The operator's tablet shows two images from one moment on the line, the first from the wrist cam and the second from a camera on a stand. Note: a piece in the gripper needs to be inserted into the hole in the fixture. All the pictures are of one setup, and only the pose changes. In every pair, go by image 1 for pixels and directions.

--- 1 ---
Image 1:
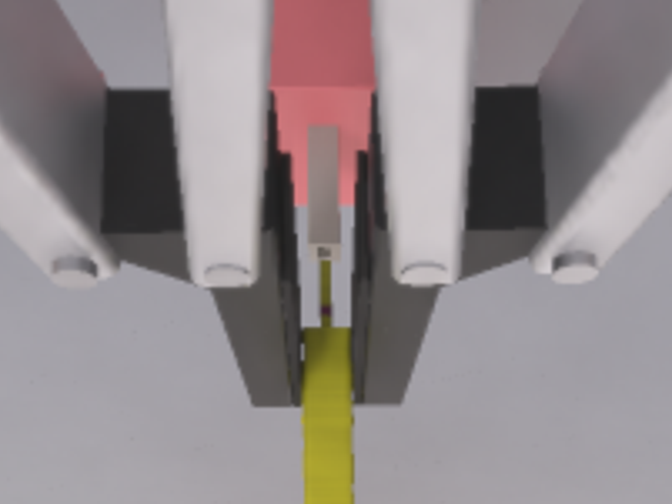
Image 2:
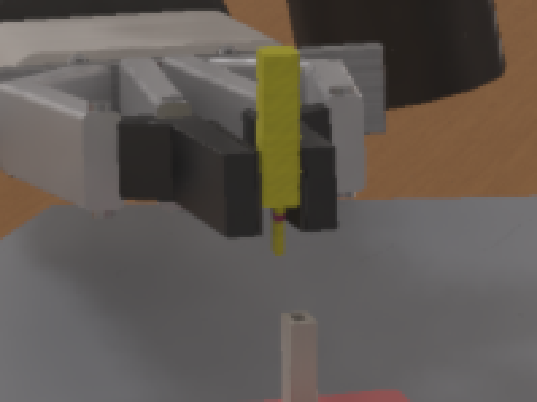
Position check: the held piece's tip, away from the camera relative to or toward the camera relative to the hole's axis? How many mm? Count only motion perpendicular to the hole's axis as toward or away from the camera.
Toward, 16 mm
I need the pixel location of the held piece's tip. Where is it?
[325, 263]

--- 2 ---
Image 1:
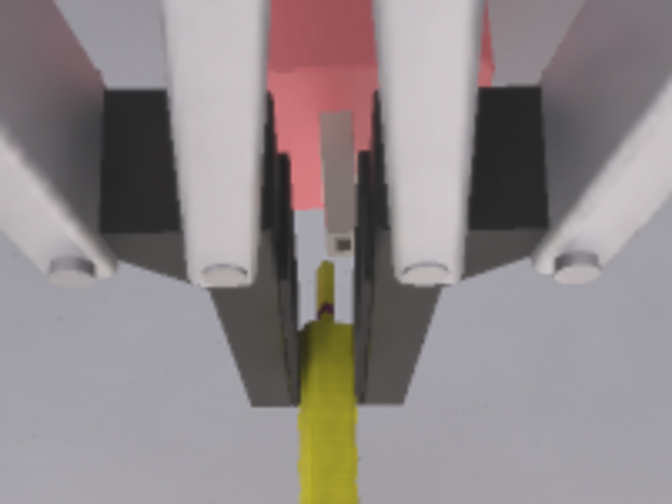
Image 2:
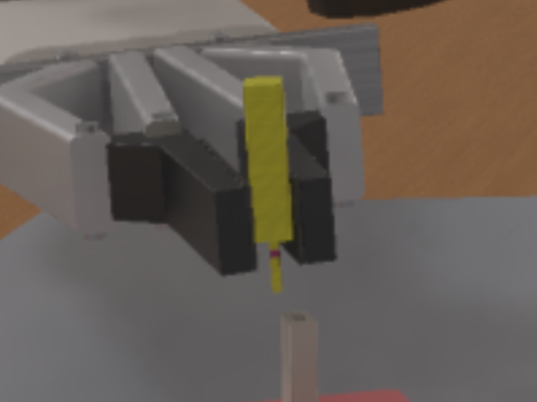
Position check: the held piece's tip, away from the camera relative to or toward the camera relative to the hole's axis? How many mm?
Toward, 3 mm
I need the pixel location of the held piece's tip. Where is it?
[325, 266]
